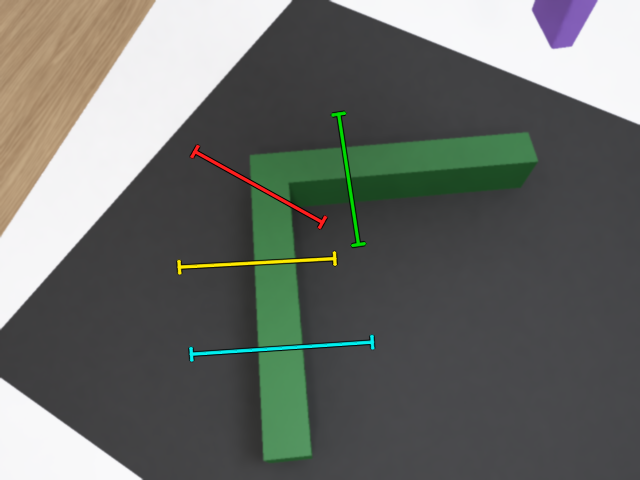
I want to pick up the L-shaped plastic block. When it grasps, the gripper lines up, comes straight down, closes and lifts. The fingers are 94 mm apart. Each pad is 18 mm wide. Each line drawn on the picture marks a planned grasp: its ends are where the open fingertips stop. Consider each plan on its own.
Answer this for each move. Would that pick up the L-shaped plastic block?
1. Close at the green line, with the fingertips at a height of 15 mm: Yes
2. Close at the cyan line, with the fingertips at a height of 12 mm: Yes
